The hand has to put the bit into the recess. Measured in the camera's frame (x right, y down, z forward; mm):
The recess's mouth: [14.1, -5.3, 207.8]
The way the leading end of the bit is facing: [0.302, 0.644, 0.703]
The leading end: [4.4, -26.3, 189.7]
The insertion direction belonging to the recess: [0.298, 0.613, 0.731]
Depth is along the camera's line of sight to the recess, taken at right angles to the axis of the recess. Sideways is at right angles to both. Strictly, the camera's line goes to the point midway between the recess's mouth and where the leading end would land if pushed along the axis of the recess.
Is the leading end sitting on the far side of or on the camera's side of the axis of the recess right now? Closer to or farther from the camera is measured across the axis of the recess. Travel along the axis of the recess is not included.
Far side

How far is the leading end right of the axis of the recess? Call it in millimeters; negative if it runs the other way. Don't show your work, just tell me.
0.0

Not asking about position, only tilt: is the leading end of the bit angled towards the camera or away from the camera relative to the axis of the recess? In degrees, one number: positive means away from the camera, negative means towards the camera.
-2
